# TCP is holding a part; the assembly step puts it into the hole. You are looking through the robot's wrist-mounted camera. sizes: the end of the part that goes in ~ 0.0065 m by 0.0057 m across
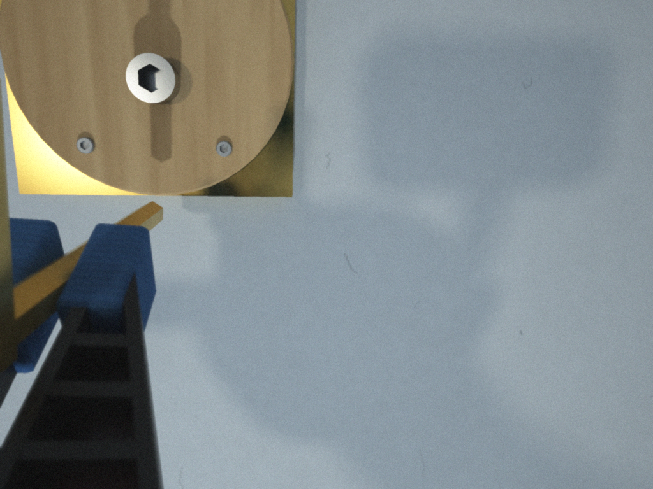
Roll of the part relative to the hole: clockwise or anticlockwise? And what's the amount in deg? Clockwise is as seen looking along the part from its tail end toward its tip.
Clockwise, 3 degrees
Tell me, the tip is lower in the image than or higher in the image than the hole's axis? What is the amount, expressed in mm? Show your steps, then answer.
Tip at (152, 212), hole at (150, 78)
Gap along the axis ≈ 3.5 mm
Pushed straight in, it lands at (155, 210)
Its miss has a component of 132.5 px toward the bottom of the picture
Scale that way ≈ 3.77 px/mm
Offset = 132.5 / 3.77 = 35.1 mm
=> Lower, 35.1 mm
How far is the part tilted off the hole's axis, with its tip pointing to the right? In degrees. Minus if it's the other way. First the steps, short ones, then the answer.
Tip at (152, 212)
50 mm back along its center line: (83, 262)
If it were straight, that would be at (88, 262)
The difference has a component of 4.1 px to the left
At about 6.09 px/mm, that's 4.1 / 6.09 = 0.7 mm
Its tail end leans asin(0.7 / 50) = 1° that way, so its tip points to the right
=> 1
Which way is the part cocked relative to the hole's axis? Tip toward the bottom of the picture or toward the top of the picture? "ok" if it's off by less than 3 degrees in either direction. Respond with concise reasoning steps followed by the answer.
Tip at (152, 212)
50 mm back along its center line: (83, 262)
If it were straight, that would be at (88, 262)
The difference has a component of 0.1 px toward the top of the picture
At about 5.6 px/mm, that's 0.1 / 5.6 = 0.0 mm
Its tail end leans asin(0.0 / 50) = 0° that way
=> ok
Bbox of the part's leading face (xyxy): [141, 201, 163, 223]
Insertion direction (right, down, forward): [-0.12, -0.24, 0.96]
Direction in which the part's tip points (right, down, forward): [-0.11, -0.24, 0.97]
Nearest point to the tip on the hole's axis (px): (147, 77)
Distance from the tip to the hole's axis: 35.2 mm
